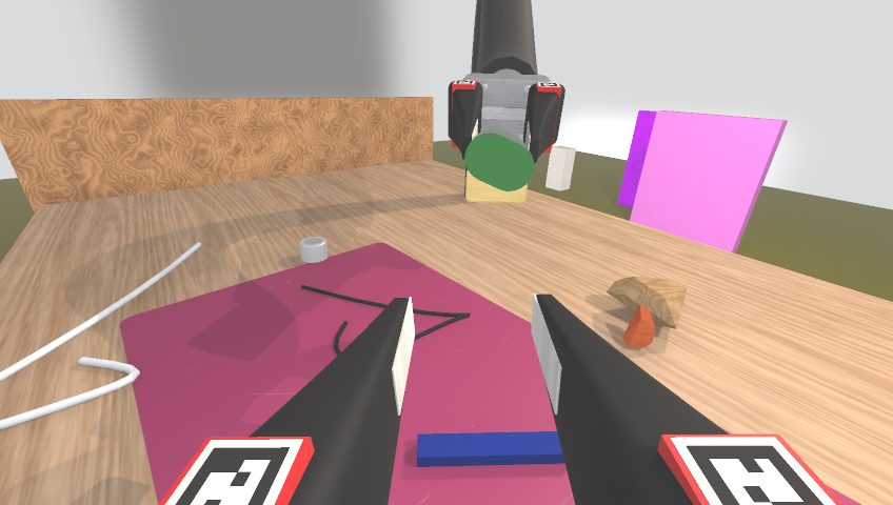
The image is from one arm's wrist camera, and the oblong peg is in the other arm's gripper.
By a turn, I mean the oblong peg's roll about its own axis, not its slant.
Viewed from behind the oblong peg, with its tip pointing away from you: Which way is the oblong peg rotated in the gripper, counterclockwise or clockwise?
counterclockwise

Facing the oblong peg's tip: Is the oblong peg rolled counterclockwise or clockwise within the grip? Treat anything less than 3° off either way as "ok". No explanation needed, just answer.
clockwise
